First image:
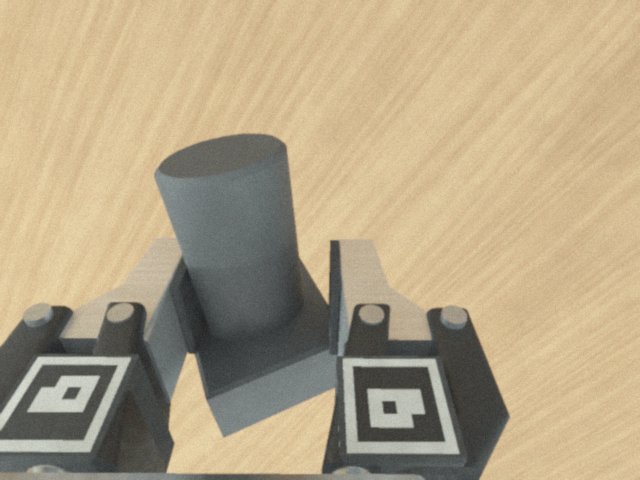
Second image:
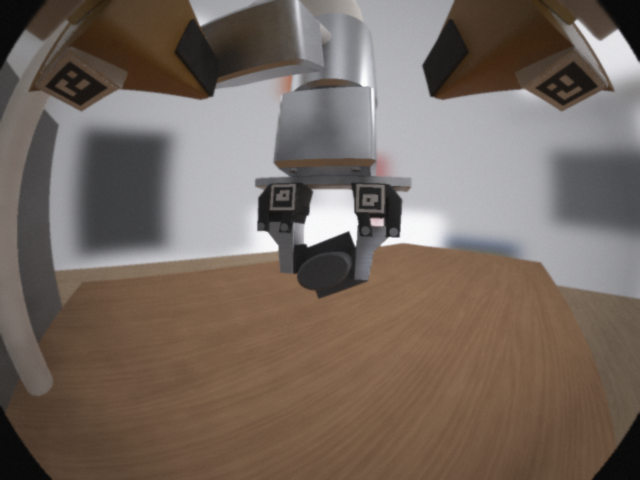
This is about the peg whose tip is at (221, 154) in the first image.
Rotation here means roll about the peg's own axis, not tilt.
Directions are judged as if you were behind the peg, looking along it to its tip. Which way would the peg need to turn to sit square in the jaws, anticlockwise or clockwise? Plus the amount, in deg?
anticlockwise, 24°
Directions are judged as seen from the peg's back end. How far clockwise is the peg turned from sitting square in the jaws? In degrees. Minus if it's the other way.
+24
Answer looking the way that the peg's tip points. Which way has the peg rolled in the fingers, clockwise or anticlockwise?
clockwise
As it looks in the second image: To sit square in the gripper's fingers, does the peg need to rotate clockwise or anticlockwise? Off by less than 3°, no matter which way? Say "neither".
clockwise
